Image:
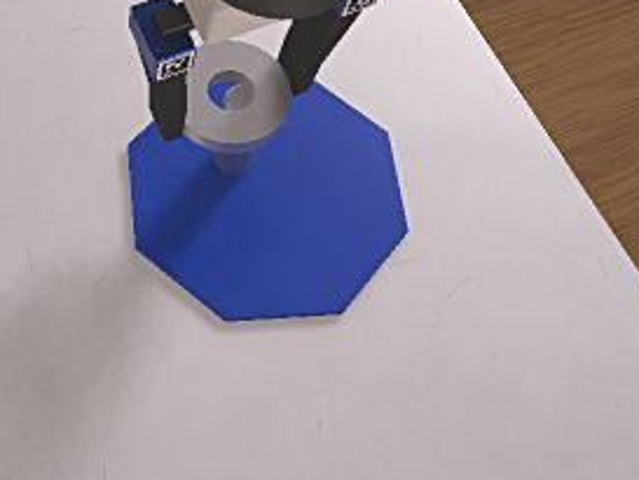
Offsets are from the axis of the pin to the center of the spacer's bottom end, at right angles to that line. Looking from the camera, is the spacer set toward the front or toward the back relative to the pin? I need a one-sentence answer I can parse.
It is set toward the front.
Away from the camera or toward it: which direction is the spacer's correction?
Away from the camera.
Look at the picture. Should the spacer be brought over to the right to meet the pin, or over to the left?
right
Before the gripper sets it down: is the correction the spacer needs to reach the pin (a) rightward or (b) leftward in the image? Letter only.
a
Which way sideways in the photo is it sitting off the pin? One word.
left
